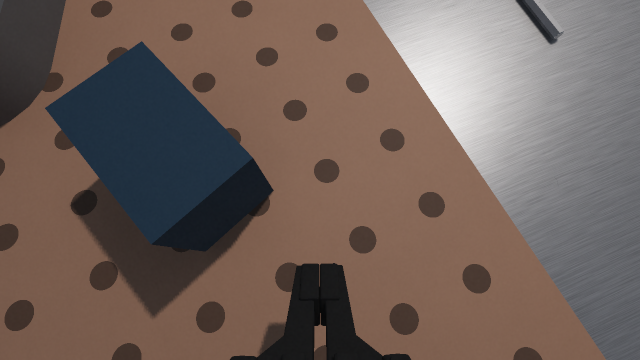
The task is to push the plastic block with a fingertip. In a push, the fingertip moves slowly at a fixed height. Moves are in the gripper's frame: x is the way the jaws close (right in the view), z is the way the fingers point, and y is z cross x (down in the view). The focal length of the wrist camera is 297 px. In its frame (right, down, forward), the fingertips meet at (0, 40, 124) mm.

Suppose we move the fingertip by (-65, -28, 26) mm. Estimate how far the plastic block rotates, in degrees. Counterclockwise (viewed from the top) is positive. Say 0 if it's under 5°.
-14
